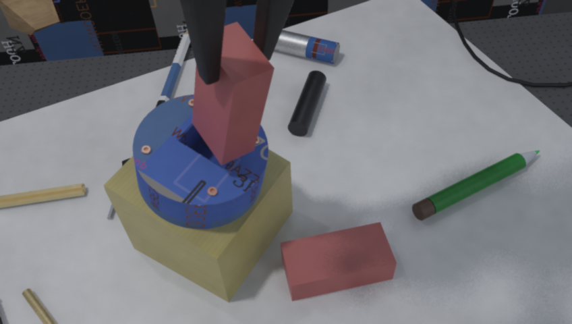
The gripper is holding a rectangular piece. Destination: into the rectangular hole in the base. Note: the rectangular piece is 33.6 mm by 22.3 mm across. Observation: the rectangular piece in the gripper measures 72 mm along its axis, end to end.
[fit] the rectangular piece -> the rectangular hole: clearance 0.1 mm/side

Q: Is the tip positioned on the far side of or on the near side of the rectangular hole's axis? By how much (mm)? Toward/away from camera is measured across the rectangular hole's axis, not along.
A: near side, 3.5 mm
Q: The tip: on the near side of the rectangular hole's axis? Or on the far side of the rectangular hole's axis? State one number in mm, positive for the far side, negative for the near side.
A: -3.5
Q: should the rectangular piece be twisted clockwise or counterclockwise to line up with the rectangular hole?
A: counterclockwise
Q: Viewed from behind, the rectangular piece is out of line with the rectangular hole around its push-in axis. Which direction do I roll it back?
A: Counterclockwise
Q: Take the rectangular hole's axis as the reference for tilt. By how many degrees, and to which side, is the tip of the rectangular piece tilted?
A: 2° to the left
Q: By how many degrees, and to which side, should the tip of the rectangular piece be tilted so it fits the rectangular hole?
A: 2° to the right
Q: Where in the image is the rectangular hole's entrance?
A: [212, 141]
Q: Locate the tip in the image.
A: [223, 136]
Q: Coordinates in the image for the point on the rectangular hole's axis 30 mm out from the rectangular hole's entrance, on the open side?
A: [213, 110]
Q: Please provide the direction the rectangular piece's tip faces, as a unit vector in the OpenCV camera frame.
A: [-0.19, 0.52, 0.83]
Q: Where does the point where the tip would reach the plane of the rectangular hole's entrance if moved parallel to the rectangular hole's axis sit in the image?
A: [222, 146]
